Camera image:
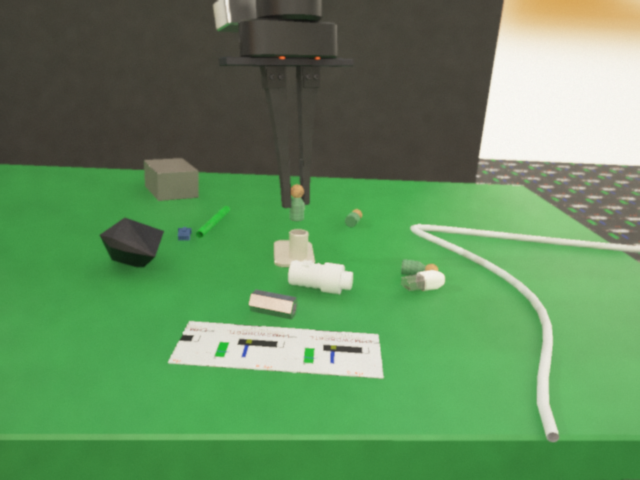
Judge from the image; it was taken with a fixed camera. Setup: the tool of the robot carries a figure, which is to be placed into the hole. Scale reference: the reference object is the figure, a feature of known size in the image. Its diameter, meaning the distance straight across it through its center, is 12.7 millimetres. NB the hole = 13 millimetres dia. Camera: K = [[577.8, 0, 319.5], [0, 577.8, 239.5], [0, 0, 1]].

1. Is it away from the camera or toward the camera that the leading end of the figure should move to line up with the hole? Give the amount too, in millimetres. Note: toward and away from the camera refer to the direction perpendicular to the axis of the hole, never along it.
Unclear from this view: somewhere between 10.0 mm toward and 1.0 mm away. I'd look again from closer, or from another side.
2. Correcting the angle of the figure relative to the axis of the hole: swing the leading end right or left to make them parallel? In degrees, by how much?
Left, 2.1 deg
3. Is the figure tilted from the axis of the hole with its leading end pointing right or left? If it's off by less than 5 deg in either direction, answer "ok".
ok
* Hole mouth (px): x=299, y=232
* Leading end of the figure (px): x=296, y=219
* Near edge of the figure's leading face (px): x=296, y=221
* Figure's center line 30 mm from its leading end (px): x=297, y=185
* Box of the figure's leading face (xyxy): [289, 216, 303, 221]
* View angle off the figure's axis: 71.2 deg
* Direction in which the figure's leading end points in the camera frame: [-0.02, 0.93, 0.36]
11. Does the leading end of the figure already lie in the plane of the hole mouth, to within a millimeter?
No
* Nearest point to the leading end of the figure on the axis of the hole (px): x=299, y=220
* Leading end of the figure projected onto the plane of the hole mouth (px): x=296, y=230
